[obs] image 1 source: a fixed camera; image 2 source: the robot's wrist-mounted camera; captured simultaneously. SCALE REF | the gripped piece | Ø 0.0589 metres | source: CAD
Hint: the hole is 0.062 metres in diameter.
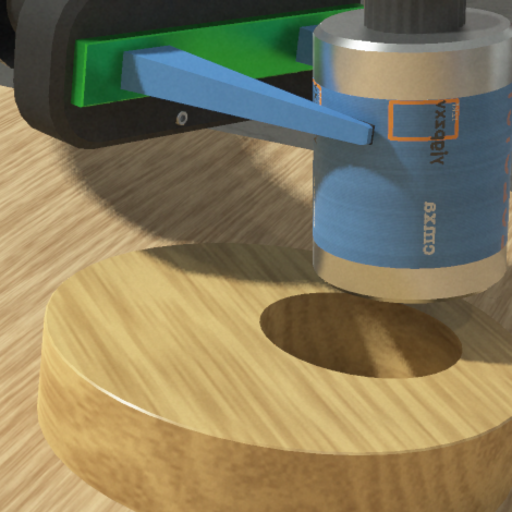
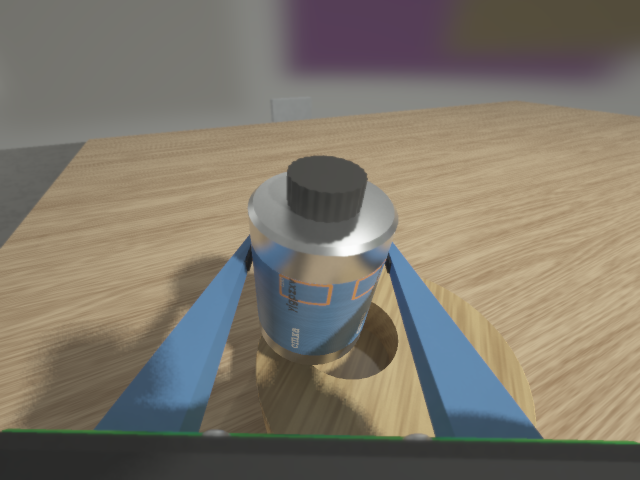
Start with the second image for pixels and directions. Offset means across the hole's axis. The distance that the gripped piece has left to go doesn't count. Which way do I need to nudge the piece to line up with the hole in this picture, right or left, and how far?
Right, 22 mm

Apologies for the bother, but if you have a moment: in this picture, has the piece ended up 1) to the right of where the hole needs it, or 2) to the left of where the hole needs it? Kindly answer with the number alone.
2

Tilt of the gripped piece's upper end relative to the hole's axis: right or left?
Right

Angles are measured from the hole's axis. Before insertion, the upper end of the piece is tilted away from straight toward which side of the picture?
Right

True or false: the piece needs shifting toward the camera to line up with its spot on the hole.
False

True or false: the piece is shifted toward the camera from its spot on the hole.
True

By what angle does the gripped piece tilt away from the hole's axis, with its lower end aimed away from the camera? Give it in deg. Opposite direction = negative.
6

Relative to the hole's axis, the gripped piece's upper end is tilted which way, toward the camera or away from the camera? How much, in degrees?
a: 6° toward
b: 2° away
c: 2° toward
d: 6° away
a
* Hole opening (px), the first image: [360, 333]
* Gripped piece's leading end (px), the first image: [408, 270]
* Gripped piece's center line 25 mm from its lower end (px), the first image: [410, 194]
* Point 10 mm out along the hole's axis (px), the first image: [364, 303]
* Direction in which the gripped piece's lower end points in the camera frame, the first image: [0.06, 0.94, 0.34]
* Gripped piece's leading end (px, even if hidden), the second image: [310, 316]
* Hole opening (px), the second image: [346, 330]
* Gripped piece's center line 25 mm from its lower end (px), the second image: [314, 288]
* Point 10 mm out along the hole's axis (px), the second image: [347, 319]
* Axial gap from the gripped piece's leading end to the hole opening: 16 mm
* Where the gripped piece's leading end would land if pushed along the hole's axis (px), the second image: [311, 333]
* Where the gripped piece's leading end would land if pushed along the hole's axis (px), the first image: [400, 315]

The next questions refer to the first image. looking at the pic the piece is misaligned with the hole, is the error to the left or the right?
to the right

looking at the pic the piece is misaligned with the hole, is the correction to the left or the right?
to the left

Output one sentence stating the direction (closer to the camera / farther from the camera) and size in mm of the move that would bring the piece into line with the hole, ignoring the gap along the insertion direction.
Move it 19 mm closer to the camera.

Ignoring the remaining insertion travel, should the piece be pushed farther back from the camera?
No.
